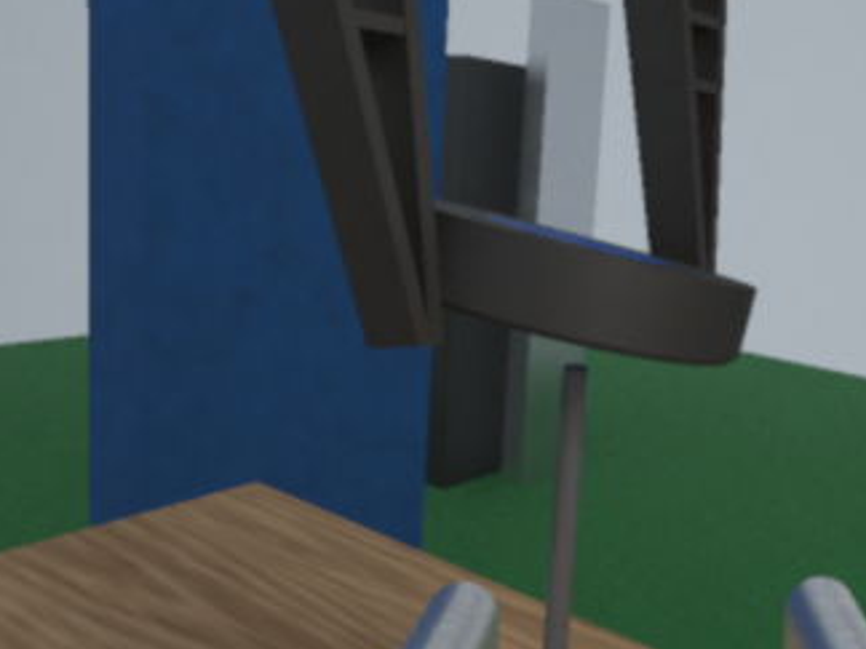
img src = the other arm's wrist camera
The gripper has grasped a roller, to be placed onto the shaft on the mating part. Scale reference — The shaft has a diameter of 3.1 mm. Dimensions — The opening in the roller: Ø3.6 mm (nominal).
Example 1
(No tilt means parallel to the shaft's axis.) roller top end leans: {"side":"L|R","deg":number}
{"side":"R","deg":10.4}
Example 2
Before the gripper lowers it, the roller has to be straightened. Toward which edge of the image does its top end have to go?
Left
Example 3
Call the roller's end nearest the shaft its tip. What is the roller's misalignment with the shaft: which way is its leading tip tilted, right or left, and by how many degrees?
Left, 10.4 degrees
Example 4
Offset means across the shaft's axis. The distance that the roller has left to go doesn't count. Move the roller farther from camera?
Yes
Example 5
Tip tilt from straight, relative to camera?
3.7° toward the camera.
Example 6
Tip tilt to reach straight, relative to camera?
3.7° away from the camera.
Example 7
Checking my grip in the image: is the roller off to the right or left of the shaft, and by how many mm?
Left, 2 mm
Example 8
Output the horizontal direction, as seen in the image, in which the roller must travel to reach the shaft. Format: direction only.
right
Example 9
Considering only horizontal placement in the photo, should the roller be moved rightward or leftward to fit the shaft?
It should be moved rightward.
